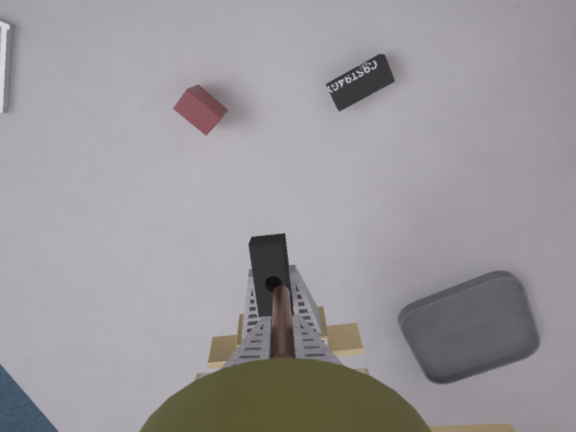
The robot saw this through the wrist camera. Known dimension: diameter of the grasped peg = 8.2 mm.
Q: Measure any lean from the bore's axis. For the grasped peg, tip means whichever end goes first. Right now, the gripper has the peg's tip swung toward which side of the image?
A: Left

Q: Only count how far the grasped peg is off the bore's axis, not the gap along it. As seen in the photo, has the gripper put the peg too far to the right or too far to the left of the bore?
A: It has put it too far to the right.

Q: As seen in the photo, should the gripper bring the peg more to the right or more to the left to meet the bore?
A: It should bring it more to the left.

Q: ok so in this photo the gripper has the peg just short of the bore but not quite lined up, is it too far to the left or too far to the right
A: too far to the right
